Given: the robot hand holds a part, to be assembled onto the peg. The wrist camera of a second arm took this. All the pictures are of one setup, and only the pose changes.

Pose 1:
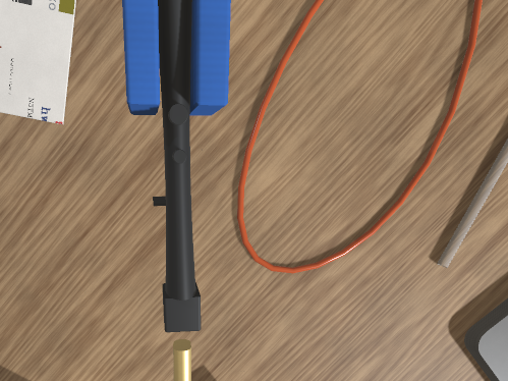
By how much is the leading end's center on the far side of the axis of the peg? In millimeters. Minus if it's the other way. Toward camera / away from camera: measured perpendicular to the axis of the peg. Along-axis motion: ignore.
-4.6
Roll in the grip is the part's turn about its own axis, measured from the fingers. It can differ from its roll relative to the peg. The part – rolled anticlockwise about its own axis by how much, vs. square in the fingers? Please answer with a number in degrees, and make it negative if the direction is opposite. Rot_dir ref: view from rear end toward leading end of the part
-0.9
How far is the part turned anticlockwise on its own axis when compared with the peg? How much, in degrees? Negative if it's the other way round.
3.8
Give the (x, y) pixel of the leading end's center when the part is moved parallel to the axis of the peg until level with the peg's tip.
(181,352)
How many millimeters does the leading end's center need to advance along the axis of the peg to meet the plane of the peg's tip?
8.7 mm

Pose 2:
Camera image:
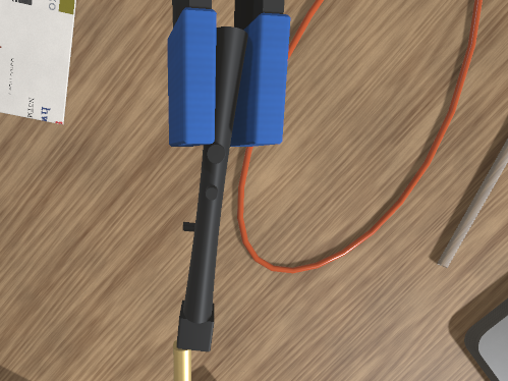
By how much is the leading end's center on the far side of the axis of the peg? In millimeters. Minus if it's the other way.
-0.8
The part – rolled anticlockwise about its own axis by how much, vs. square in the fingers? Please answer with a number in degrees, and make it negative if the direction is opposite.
-14.5
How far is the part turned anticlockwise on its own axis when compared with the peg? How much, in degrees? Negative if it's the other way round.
-4.1
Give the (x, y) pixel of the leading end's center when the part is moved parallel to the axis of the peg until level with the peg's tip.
(194,346)
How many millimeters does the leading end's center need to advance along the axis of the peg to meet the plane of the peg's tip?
1.9 mm

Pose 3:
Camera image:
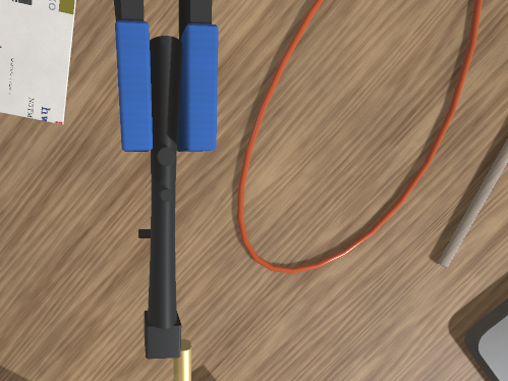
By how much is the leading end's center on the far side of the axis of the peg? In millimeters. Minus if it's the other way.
-3.1
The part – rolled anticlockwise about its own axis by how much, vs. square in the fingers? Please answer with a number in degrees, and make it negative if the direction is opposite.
0.0
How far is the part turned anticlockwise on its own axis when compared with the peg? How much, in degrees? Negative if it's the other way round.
6.9
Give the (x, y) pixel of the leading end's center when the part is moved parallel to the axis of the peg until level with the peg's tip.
(161,350)
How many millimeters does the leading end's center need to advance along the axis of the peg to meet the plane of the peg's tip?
0.4 mm

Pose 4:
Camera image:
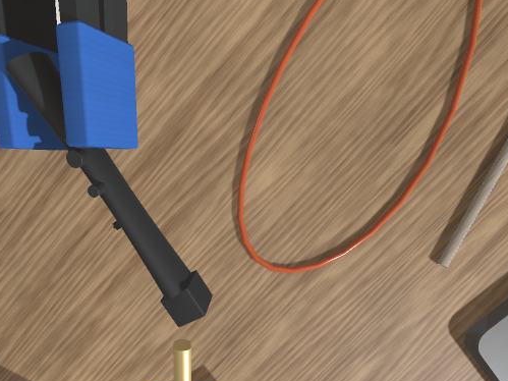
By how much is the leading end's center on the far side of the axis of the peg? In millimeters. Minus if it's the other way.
3.3
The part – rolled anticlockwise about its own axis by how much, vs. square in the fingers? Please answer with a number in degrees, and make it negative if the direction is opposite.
12.4
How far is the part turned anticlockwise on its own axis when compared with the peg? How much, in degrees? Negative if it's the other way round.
-17.2
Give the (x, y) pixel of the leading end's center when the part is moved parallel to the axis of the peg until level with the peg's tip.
(196,339)
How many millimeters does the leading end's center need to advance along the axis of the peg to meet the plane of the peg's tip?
8.9 mm

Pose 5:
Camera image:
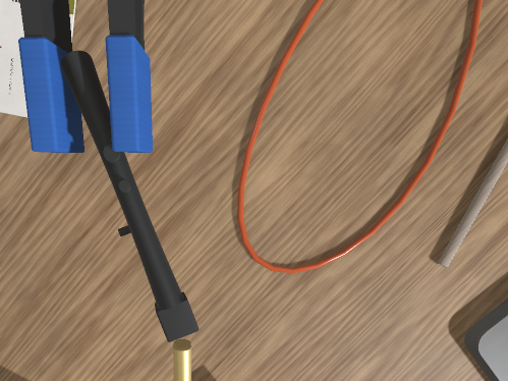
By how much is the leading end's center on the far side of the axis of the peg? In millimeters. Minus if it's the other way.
1.9
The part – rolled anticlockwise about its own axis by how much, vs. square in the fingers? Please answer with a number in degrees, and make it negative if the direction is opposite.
11.2
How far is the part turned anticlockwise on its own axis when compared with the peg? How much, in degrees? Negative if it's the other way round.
6.4
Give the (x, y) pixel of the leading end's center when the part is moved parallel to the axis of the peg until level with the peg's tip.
(182,342)
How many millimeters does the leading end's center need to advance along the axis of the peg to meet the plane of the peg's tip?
3.5 mm

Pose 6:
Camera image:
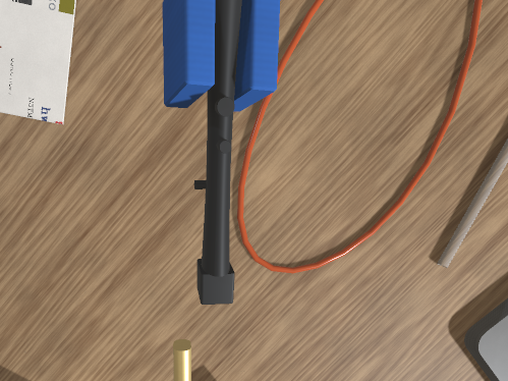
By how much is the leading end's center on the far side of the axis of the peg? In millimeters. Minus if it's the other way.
8.2
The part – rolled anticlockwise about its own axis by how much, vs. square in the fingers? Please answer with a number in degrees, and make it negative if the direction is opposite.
-11.1
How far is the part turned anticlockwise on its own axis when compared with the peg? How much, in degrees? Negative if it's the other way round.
3.5
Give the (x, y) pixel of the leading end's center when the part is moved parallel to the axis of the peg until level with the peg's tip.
(213,333)
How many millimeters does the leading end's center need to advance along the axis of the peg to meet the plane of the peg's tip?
12.1 mm

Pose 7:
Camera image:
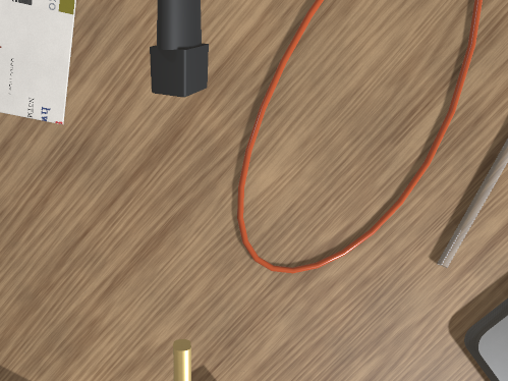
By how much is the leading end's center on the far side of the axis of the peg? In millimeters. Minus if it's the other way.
4.3
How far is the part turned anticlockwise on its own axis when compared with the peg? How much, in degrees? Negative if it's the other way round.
-28.9
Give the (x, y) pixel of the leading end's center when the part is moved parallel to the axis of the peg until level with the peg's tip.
(182,338)
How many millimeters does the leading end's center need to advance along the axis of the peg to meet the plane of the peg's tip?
65.3 mm

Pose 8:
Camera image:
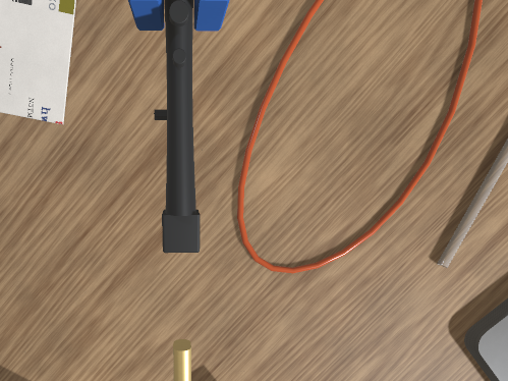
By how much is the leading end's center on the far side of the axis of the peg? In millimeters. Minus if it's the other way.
0.0
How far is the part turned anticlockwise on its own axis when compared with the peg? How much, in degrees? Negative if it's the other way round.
0.0
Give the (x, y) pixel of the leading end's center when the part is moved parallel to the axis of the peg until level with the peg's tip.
(182,344)
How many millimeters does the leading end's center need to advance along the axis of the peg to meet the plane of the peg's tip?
27.8 mm
